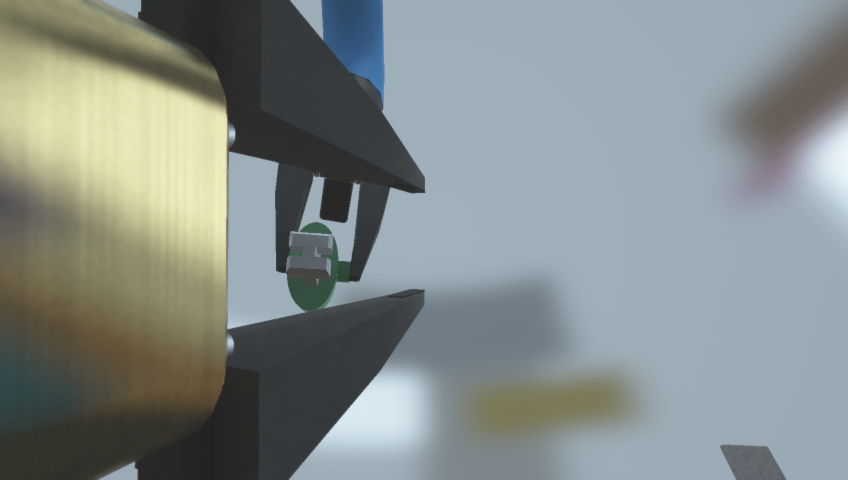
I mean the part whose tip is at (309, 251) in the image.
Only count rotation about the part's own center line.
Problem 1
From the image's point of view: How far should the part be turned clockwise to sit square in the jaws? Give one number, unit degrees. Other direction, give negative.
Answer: 4
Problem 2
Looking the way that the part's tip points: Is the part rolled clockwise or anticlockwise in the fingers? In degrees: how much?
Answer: Clockwise, 4 degrees
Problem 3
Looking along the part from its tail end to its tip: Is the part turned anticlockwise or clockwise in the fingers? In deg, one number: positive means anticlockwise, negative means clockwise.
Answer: -4
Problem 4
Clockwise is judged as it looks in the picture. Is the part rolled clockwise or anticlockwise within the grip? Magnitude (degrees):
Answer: Anticlockwise, 4 degrees
